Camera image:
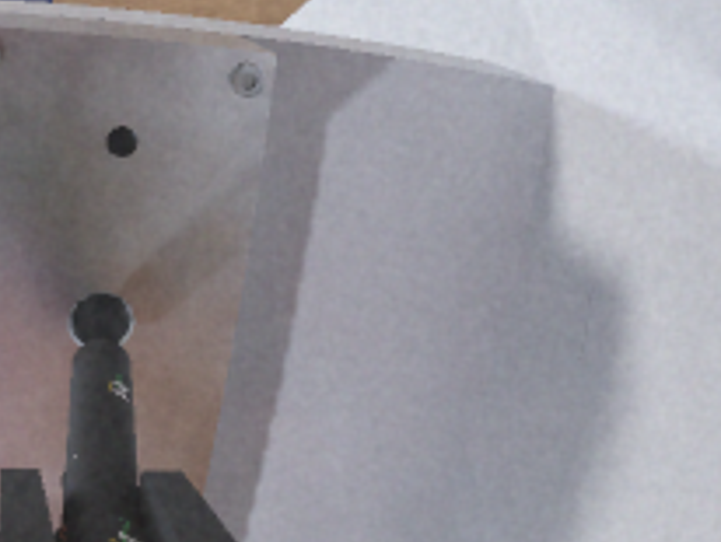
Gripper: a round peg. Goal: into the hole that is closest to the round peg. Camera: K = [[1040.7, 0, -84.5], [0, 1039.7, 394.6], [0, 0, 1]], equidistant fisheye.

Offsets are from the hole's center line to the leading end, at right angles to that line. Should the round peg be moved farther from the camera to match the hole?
No

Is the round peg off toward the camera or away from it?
away

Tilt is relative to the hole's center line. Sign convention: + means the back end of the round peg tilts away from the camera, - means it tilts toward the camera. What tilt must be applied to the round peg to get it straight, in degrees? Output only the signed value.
+3

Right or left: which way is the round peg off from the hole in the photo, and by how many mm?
Left, 2.4 mm

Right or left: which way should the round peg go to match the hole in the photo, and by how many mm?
Right, 2.4 mm

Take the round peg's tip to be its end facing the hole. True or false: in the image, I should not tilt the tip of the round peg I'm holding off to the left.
False

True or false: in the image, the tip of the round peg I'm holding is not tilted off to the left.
True
